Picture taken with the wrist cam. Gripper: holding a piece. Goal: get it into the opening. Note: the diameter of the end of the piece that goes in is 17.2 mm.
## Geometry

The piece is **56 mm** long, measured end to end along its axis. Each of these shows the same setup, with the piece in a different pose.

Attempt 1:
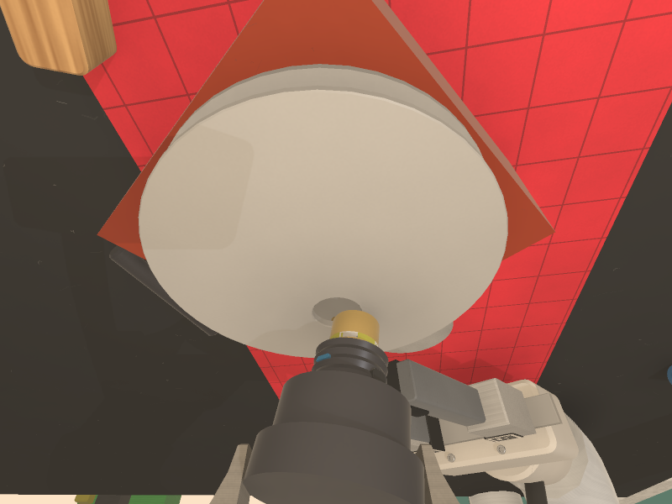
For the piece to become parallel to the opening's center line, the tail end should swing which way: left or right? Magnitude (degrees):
9° right

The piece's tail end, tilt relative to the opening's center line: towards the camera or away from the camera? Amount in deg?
1° towards

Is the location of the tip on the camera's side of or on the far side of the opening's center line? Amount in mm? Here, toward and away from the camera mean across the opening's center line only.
4.7 mm to the far side
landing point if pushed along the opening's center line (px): (356,320)
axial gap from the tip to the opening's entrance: 1.4 mm

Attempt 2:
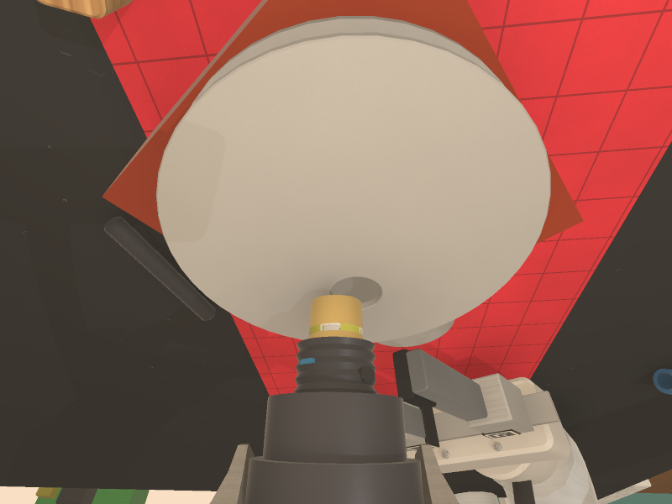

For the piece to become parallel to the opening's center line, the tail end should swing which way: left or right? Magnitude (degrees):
1° right

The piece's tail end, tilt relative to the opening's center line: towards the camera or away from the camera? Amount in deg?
19° away

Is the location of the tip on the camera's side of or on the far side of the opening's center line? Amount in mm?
0.6 mm to the camera's side
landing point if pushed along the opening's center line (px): (336,293)
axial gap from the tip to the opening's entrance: 3.9 mm

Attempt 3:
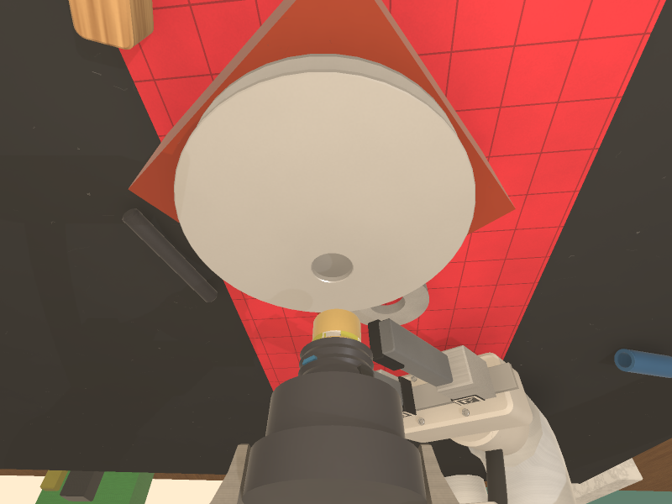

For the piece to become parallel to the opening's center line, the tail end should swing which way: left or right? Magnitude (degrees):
1° right

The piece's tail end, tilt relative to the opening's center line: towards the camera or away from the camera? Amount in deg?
0°

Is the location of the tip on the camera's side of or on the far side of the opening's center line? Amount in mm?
1.2 mm to the camera's side
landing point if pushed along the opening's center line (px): (336,266)
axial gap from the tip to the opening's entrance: 28.2 mm

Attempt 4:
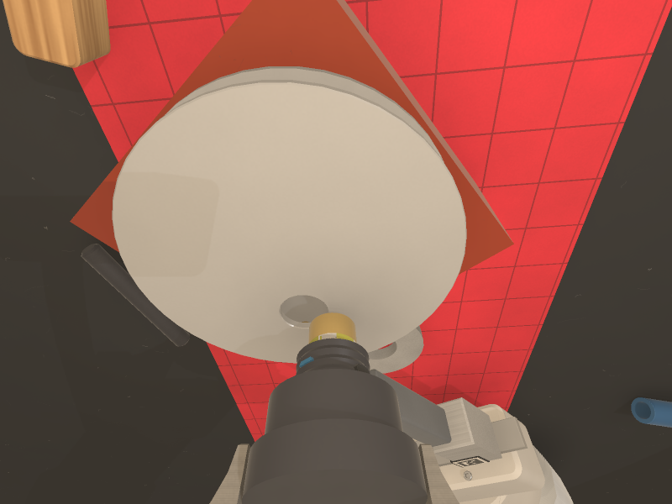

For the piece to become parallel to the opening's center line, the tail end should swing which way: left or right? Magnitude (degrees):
1° left

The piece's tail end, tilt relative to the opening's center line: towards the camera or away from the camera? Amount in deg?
1° away

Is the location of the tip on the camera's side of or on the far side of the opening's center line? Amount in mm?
5.3 mm to the far side
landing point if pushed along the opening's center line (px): (332,323)
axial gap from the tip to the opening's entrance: 1.8 mm

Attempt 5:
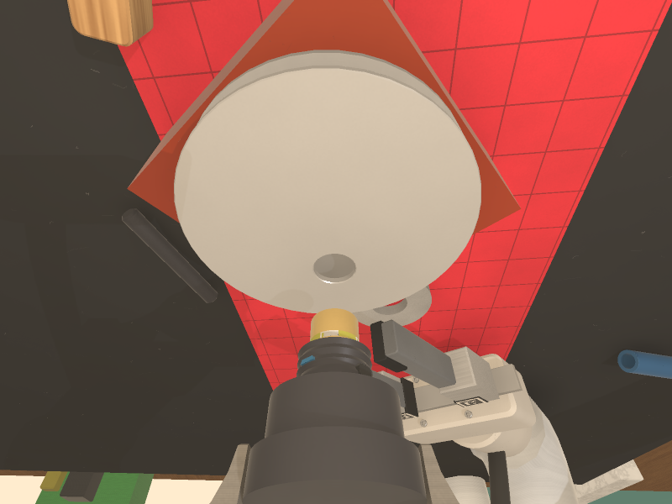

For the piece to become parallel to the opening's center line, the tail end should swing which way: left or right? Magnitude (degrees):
0°

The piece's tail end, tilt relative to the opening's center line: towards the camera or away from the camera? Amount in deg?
0°

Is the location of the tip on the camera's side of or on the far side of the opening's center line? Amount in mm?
0.0 mm
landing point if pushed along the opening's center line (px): (334,269)
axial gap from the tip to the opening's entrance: 26.3 mm

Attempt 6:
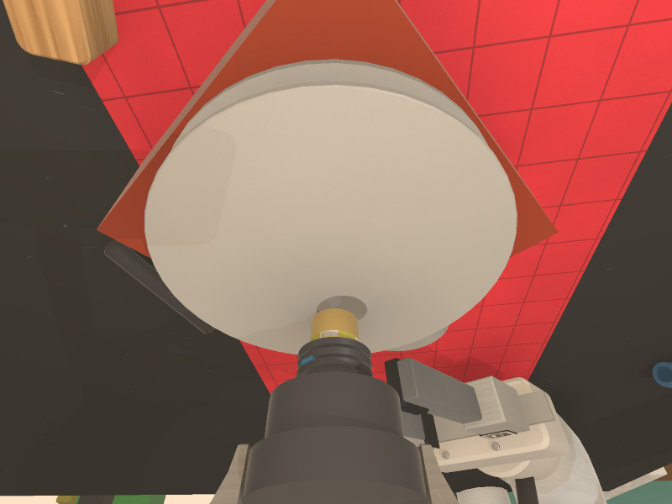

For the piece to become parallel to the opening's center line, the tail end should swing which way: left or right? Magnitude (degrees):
1° right

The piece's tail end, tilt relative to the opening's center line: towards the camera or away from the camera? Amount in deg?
0°

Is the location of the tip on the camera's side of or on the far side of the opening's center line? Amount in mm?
4.9 mm to the far side
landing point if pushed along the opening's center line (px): (334,319)
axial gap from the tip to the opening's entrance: 0.9 mm

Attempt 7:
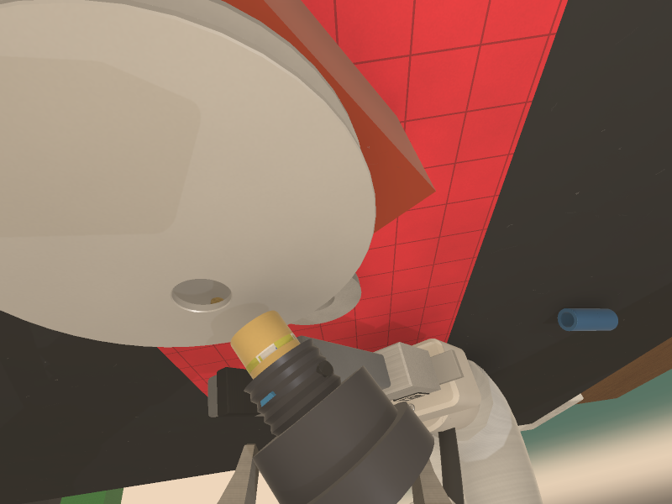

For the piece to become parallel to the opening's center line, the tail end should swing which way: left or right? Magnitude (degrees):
33° left

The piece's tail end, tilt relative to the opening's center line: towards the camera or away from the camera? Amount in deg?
11° away

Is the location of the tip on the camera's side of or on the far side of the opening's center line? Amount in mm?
3.4 mm to the far side
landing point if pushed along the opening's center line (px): (253,302)
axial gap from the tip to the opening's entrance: 9.1 mm

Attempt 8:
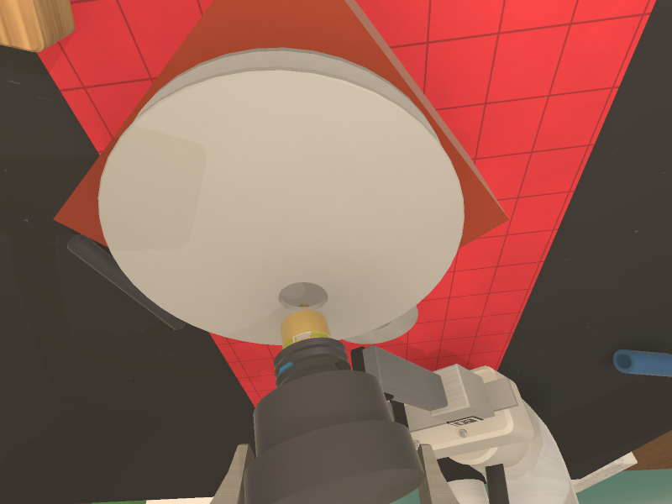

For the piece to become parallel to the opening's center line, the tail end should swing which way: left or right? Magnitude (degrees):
10° left

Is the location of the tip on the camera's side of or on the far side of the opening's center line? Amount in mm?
6.0 mm to the far side
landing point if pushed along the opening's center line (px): (303,308)
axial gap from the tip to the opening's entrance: 6.9 mm
